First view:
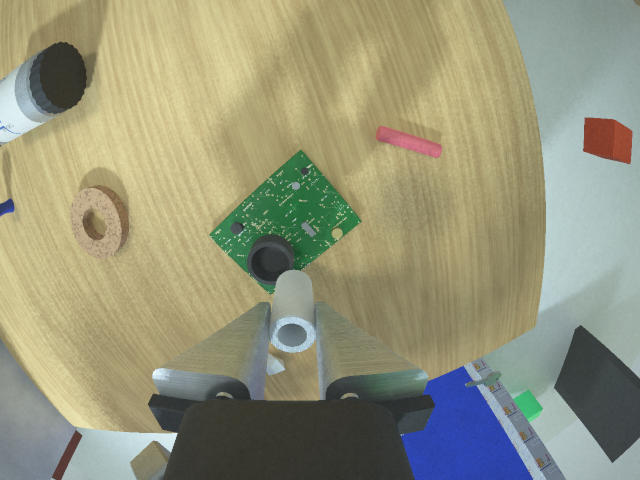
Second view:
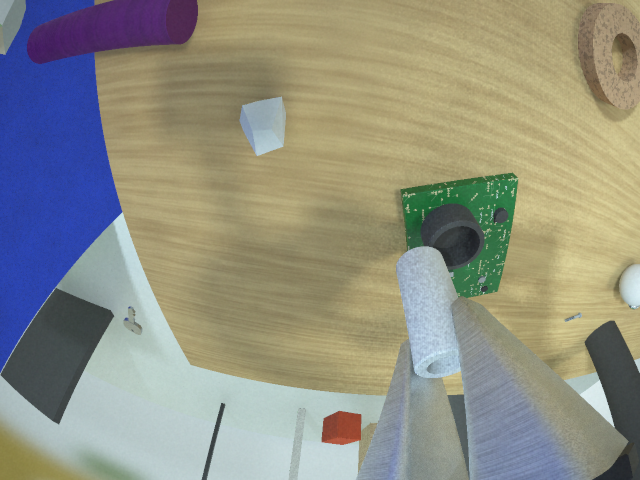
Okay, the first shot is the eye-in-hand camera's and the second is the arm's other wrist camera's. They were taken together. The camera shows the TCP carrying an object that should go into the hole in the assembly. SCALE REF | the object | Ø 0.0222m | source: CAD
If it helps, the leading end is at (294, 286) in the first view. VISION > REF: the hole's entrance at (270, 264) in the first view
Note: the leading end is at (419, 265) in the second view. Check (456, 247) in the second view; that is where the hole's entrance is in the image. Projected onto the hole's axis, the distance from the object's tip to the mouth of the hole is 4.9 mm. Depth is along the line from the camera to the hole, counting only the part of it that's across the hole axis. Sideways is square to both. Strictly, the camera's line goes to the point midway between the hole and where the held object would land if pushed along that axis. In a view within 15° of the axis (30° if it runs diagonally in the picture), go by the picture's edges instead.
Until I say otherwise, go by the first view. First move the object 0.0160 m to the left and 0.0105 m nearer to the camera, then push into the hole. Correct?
Yes. It's already straight, so go ahead.
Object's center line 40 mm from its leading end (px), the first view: (292, 323)
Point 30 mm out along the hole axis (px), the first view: (265, 289)
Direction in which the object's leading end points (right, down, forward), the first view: [-0.06, -0.31, 0.95]
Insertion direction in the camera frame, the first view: [-0.08, -0.34, 0.94]
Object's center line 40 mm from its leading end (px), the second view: (440, 342)
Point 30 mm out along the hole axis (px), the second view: (476, 296)
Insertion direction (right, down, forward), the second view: [0.09, -0.61, 0.79]
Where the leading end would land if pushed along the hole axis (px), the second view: (417, 258)
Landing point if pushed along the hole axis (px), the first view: (294, 282)
